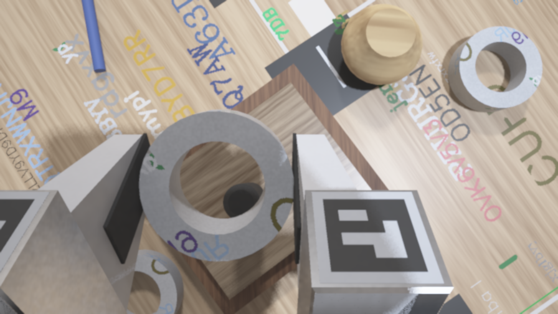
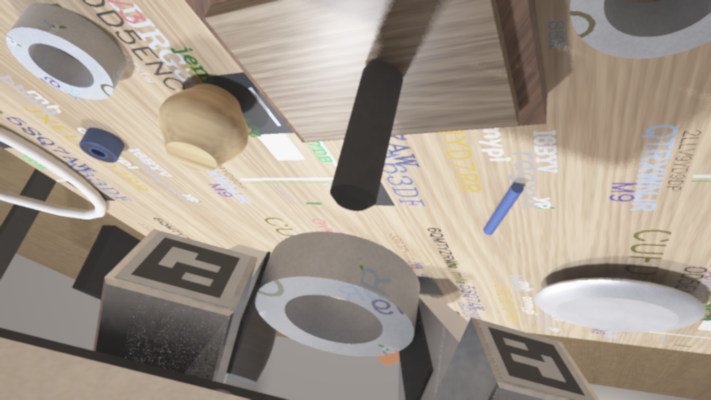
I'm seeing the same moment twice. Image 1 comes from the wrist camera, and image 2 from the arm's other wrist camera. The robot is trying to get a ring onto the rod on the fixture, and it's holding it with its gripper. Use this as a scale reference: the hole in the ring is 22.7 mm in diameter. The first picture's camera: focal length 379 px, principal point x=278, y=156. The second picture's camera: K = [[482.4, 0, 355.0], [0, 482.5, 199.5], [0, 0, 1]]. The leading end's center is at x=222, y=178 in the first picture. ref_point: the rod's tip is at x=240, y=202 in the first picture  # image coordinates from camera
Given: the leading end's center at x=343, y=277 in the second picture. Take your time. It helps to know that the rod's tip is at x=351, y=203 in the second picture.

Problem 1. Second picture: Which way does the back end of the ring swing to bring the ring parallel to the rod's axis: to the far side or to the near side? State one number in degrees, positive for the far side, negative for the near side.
13

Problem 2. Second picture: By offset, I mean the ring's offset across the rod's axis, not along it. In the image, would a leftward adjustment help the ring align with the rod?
Yes

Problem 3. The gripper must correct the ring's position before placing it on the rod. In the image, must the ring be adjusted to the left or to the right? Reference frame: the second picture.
To the left

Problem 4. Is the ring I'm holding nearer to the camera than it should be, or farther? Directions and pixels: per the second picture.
It's farther than it should be.

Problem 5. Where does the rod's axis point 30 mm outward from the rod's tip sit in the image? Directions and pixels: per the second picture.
x=320, y=326

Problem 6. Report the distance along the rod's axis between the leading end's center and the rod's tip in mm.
15.8 mm

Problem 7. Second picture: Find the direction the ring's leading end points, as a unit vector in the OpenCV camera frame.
[0.19, -0.75, 0.63]

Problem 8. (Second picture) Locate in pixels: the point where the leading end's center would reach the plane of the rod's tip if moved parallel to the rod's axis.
x=357, y=218

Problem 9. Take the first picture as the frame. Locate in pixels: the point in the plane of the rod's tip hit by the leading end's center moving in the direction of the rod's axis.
x=230, y=178

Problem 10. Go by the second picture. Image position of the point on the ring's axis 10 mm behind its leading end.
x=334, y=314

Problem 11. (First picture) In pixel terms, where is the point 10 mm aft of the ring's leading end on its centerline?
x=218, y=187

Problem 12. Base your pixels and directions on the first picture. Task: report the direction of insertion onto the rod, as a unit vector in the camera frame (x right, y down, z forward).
[0.00, 0.06, 1.00]

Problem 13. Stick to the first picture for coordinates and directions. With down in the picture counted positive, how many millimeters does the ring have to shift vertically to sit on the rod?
7.5 mm

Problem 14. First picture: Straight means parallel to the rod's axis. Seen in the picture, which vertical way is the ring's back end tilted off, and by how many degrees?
Down, 13°

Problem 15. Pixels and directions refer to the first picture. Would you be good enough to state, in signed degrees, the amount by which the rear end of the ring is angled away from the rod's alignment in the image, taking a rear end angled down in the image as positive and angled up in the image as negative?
+13°
